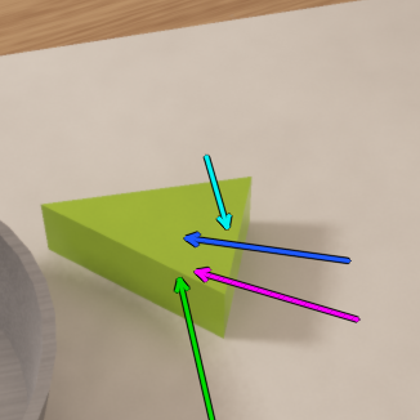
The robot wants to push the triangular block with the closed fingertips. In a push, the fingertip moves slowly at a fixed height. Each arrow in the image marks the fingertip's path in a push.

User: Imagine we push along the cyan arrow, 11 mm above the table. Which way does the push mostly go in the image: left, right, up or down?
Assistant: down

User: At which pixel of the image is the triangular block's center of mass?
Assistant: [172, 245]

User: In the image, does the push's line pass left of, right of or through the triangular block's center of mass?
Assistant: Right of it

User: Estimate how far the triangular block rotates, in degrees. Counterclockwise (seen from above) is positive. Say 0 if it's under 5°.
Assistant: -25
